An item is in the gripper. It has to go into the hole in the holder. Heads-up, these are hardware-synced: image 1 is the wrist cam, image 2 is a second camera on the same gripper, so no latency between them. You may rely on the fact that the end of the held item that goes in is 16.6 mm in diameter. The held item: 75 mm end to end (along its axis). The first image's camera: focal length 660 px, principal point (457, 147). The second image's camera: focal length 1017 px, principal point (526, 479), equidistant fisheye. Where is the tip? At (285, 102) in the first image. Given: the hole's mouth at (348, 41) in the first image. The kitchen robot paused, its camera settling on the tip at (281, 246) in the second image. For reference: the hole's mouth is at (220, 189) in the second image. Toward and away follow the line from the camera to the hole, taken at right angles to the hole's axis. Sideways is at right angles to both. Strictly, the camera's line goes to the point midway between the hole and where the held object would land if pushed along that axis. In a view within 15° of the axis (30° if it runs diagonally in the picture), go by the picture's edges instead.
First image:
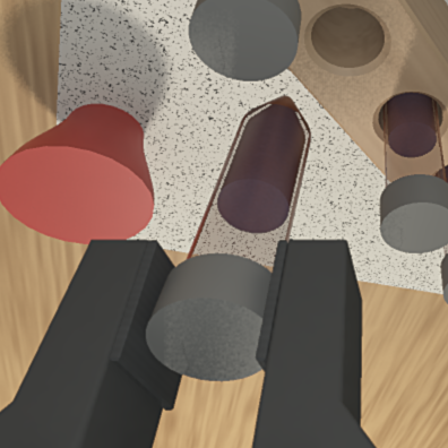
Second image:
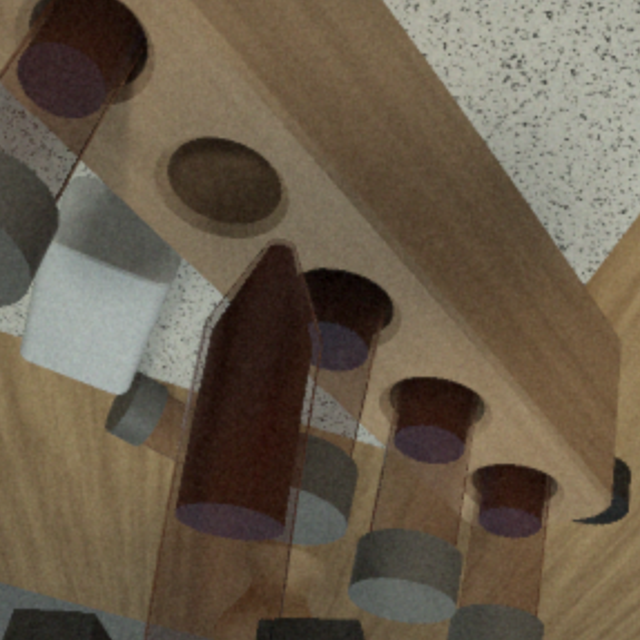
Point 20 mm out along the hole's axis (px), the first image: (346, 87)
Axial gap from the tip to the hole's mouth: 17.2 mm
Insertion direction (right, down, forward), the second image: [0.10, -0.86, 0.50]
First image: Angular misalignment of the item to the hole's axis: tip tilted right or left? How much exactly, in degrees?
4° right
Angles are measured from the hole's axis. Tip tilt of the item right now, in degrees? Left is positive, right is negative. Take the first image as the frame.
-4°
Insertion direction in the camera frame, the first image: [-0.10, -0.68, 0.73]
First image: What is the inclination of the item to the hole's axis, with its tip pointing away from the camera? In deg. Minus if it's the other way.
8
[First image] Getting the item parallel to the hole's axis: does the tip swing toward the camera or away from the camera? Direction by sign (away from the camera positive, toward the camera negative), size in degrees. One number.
-8
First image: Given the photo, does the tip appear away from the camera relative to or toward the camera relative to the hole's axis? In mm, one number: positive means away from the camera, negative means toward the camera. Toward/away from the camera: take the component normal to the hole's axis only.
8.8
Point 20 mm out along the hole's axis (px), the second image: (183, 282)
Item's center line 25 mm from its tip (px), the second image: (250, 403)
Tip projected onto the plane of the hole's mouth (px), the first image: (290, 62)
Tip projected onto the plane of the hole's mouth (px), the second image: (310, 165)
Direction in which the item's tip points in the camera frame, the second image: [0.06, -0.93, 0.37]
